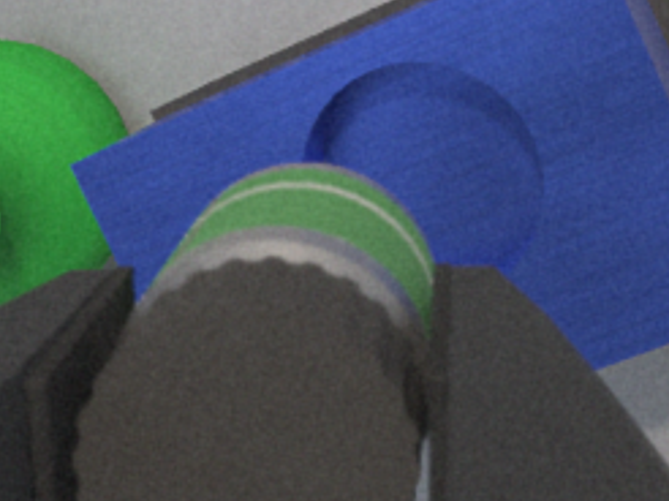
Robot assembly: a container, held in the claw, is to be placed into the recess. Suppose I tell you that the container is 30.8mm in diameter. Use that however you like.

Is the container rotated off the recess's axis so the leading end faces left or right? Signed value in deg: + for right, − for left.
-11
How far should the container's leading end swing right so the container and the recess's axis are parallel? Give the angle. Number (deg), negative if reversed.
11
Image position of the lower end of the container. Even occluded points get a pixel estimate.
(310, 282)
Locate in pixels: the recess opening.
(420, 184)
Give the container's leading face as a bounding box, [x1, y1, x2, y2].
[199, 175, 421, 387]
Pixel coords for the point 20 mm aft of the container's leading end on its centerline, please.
(287, 348)
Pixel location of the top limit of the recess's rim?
(419, 61)
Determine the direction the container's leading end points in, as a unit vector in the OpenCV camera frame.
[-0.02, -0.17, 0.98]
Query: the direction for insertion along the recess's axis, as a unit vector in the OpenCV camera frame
[0.17, -0.17, 0.97]
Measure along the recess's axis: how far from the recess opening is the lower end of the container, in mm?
45.7 mm
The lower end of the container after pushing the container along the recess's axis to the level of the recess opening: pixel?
(398, 183)
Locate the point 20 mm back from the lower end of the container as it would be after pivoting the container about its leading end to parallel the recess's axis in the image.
(252, 347)
